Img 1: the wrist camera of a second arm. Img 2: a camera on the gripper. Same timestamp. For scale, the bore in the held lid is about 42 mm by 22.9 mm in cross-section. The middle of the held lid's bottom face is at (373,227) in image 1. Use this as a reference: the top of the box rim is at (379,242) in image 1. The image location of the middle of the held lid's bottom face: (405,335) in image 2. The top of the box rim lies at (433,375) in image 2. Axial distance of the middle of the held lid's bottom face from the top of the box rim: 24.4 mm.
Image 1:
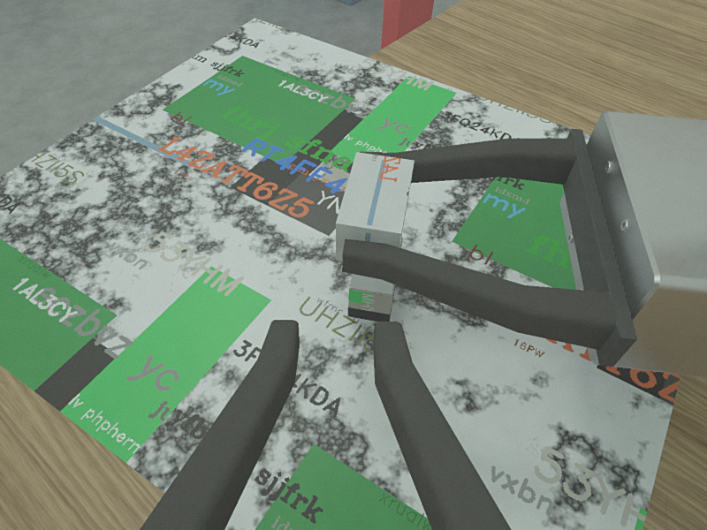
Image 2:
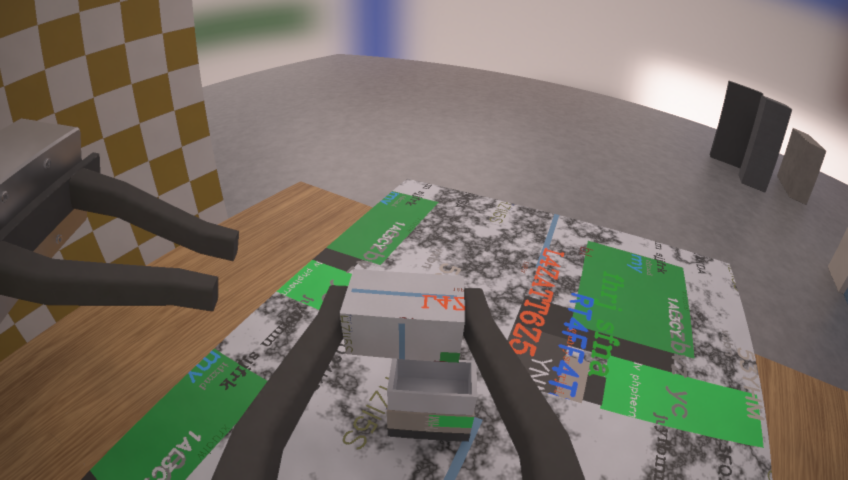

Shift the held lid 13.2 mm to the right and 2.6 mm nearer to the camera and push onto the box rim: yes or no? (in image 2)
Yes. It's already straight, so go ahead.
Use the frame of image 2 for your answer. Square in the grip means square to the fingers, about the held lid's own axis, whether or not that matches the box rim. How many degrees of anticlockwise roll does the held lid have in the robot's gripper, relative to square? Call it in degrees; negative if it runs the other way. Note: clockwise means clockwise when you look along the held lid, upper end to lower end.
-4
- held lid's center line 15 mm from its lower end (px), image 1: (375,204)
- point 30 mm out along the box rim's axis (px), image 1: (383,200)
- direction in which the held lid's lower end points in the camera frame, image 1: [-0.02, 0.63, 0.78]
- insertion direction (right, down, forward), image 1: [-0.02, 0.63, 0.78]
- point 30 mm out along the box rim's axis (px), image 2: (436,332)
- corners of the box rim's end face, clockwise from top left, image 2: (392,355), (476,360), (477,396), (386,391)
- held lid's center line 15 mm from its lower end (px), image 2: (405,310)
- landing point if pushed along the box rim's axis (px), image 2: (405,370)
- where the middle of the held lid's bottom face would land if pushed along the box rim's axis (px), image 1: (371,261)
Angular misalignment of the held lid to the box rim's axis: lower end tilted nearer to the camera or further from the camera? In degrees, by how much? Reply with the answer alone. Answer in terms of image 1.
0°
